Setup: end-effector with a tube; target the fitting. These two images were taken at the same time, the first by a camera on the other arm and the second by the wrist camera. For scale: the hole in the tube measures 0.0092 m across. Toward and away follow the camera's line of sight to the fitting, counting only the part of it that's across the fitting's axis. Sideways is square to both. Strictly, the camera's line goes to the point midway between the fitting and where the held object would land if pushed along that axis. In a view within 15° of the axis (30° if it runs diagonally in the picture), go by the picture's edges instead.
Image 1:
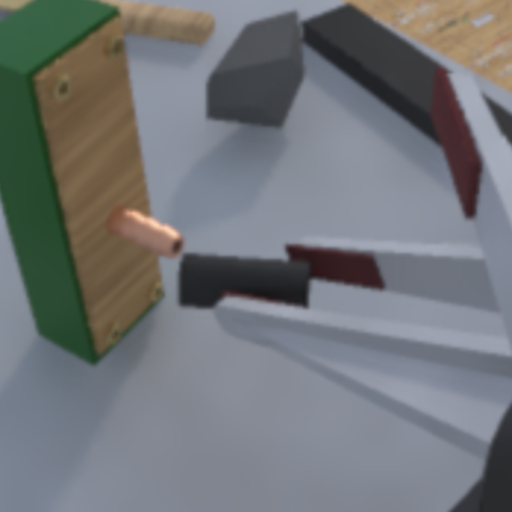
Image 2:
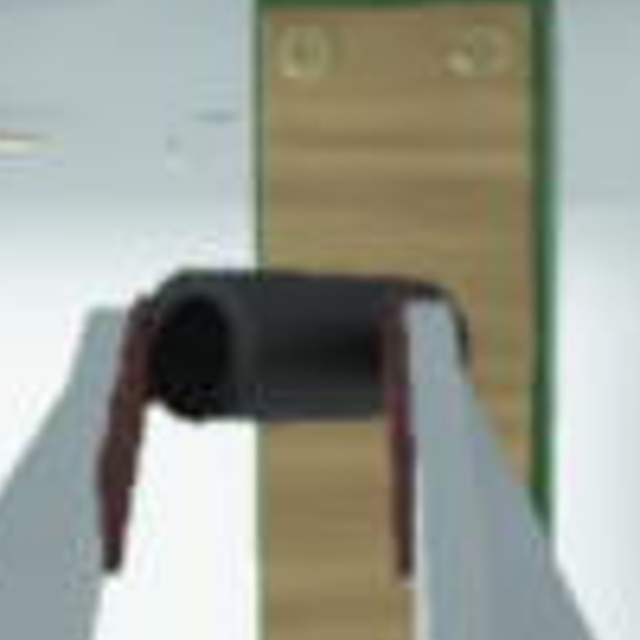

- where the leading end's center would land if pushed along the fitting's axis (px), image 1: (163, 270)
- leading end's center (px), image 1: (182, 279)
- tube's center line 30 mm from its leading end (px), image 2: (218, 346)
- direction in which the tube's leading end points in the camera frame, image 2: [0.60, 0.00, 0.80]

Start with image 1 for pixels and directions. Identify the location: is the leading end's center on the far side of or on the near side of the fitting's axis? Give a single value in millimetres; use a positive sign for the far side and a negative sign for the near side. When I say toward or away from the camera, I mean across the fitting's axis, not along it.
-1

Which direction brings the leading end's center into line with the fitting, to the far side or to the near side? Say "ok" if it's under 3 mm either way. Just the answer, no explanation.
ok
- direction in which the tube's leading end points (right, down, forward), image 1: [-0.99, -0.05, 0.13]
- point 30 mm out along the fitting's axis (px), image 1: (270, 289)

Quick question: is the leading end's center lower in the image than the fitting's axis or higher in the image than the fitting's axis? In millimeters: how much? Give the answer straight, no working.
lower, 7 mm
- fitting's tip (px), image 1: (176, 247)
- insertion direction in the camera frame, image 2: [0.17, -0.05, 0.98]

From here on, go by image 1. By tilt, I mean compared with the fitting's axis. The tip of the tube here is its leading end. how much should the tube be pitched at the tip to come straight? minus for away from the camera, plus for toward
-19°

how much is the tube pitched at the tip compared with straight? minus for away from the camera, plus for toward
+19°
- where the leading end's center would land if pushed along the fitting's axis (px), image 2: (420, 346)
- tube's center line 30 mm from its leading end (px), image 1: (296, 288)
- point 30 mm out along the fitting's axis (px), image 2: (305, 394)
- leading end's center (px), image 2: (412, 348)
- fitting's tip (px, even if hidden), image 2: (357, 377)

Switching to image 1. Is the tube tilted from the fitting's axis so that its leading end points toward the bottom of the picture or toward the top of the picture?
down

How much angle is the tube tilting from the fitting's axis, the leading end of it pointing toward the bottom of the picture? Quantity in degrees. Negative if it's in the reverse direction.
+20
